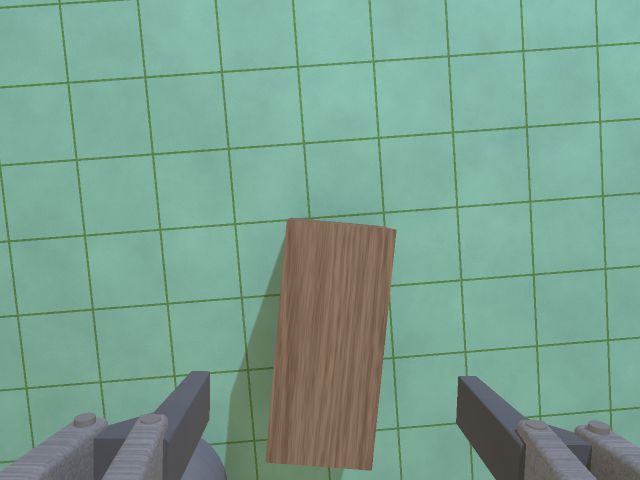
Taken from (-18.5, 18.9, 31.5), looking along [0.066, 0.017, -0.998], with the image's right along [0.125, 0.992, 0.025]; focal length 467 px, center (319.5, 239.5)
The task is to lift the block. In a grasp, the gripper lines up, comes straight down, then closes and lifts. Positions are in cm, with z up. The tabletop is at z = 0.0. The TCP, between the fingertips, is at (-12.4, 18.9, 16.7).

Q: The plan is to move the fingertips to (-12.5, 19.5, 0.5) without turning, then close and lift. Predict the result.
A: It's held firmly, and lifts cleanly.

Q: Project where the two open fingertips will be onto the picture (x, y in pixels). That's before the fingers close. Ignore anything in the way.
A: (269, 297) and (388, 299)
